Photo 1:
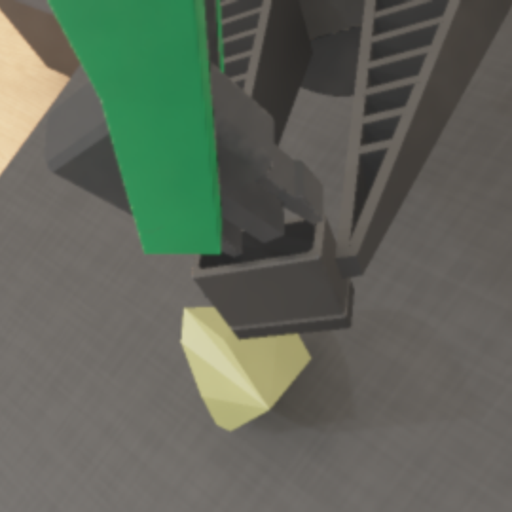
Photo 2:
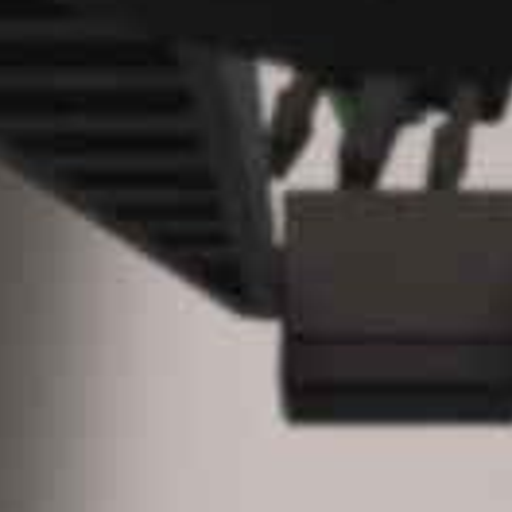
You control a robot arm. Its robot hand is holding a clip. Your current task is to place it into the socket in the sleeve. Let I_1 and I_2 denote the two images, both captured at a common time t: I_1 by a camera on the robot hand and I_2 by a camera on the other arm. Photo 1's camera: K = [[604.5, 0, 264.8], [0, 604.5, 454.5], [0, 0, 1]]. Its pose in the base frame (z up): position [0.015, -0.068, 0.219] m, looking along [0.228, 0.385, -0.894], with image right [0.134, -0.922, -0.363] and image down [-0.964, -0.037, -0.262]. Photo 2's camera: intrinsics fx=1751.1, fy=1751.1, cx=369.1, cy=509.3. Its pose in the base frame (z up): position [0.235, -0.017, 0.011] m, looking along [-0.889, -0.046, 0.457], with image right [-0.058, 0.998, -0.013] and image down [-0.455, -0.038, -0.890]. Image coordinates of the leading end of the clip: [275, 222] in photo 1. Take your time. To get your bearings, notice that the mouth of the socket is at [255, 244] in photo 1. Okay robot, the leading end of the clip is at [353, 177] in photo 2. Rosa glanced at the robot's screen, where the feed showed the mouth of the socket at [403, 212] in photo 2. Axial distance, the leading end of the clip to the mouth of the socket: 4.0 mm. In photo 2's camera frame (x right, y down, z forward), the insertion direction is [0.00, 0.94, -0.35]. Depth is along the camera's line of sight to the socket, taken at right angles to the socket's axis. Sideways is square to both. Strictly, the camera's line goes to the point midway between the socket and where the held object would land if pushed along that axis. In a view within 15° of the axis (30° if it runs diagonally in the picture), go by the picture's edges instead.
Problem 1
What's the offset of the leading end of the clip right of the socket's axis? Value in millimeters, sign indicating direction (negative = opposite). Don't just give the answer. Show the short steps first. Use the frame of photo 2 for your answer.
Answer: Leading end at [353, 177], socket at [403, 212]
Gap along the axis ≈ 4.0 mm
Pushed straight in, it lands at [353, 208]
Its miss has a component of 49.6 px left
Scale that way ≈ 9.12 px/mm
Offset = 49.6 / 9.12 = 5.4 mm
So: -5.4

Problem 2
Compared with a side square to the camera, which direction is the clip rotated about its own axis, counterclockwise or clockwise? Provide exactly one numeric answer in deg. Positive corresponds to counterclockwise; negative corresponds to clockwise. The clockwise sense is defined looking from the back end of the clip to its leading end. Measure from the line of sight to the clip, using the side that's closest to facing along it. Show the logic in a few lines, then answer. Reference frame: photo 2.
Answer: Across its leading end, its midline runs from [265, 156] to [442, 198]
Square to the camera, that would run from [267, 140] to [438, 214]
So it's rolled about 14° clockwise
So: -14

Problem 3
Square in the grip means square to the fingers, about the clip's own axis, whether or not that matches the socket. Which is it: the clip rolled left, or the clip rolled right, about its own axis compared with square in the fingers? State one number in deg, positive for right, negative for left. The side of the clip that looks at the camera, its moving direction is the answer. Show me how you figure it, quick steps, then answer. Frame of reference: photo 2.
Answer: Across its leading end, its midline runs from [265, 156] to [442, 198]
Square in the fingers, that would run from [266, 144] to [440, 209]
So it's rolled about 10° left
So: -10

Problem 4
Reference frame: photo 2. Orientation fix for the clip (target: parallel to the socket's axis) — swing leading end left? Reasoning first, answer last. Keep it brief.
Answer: Leading end at [353, 177]
10 mm back along its center line: [378, 116]
If it were straight, that would be at [353, 99]
The difference has a component of 24.7 px right
At about 8.86 px/mm, that's 24.7 / 8.86 = 2.8 mm
Its back end leans asin(2.8 / 10) = 16° that way, so its leading end points left
So: No

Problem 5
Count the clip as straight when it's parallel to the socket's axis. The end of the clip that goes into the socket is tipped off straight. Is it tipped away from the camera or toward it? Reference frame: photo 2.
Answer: toward

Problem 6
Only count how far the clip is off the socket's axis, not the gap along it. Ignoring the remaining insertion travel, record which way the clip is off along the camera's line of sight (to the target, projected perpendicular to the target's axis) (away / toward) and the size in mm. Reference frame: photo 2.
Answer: Toward, 0.7 mm

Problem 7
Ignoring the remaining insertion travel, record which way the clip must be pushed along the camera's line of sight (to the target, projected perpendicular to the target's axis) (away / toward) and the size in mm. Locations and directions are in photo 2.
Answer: Away, 0.7 mm

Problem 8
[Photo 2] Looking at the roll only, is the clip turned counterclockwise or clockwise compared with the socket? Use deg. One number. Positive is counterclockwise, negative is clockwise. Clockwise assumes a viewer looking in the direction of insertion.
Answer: 0

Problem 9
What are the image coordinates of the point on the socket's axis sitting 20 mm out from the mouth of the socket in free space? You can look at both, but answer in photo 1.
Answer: [208, 161]

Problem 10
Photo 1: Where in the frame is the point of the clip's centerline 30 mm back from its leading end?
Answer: [145, 132]

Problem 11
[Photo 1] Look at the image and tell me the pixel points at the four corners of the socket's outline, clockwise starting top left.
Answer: [203, 238], [317, 217], [313, 251], [197, 270]

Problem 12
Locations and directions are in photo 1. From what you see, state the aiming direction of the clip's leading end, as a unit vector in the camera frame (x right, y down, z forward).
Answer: [0.63, 0.13, 0.77]

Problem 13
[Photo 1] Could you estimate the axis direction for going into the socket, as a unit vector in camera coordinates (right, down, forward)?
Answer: [0.36, 0.37, 0.85]

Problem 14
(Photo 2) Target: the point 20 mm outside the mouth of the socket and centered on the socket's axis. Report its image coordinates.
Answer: [401, 57]

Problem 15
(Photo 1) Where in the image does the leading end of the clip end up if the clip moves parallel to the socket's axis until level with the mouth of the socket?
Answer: [283, 237]

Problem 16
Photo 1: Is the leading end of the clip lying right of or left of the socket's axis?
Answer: Right

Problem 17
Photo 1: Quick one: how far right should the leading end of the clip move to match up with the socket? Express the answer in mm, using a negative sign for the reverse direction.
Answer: -5.1
